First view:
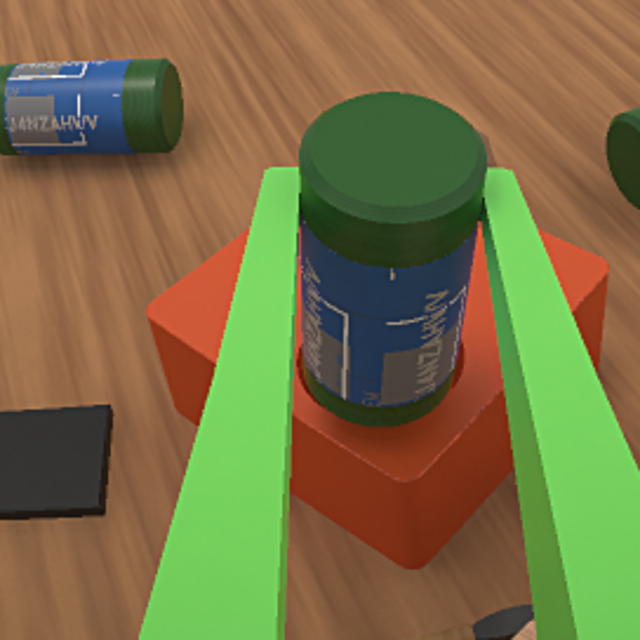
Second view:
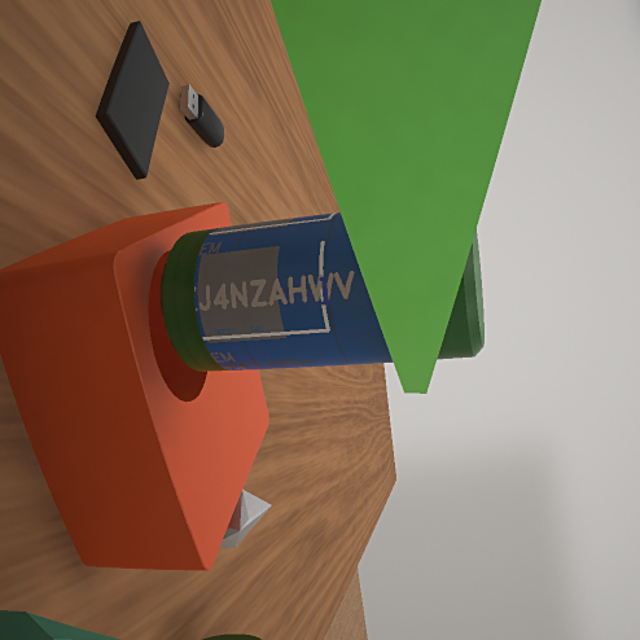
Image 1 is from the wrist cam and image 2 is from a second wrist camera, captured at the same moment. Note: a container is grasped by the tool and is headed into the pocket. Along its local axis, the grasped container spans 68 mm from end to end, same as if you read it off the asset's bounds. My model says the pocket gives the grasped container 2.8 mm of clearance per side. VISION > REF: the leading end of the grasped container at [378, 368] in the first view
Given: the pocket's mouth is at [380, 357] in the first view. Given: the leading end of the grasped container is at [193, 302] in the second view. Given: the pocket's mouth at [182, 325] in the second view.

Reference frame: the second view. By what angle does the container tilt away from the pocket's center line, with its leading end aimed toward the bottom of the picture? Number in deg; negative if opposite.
-1.7

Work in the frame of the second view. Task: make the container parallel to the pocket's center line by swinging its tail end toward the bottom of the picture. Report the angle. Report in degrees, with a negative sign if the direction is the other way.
-1.7

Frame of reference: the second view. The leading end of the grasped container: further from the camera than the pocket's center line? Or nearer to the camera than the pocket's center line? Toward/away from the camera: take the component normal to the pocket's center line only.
nearer

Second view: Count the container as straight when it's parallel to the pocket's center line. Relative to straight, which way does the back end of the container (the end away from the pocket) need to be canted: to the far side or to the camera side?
Far side

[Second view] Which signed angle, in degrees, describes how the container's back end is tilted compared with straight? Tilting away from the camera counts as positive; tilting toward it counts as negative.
-8.5°

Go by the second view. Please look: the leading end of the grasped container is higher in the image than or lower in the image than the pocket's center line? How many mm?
5.5 mm higher
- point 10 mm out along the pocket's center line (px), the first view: [377, 328]
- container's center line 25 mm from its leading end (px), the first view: [383, 298]
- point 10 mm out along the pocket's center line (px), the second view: [217, 321]
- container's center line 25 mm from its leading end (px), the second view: [287, 293]
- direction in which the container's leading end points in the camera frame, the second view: [-0.99, 0.08, 0.14]
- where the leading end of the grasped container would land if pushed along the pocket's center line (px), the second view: [167, 305]
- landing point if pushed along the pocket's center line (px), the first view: [380, 388]

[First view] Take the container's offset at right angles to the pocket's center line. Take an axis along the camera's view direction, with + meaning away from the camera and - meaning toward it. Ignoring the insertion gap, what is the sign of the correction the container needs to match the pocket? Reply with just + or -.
+

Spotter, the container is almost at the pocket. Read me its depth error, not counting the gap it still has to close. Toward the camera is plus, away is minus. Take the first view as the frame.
+9.6 mm
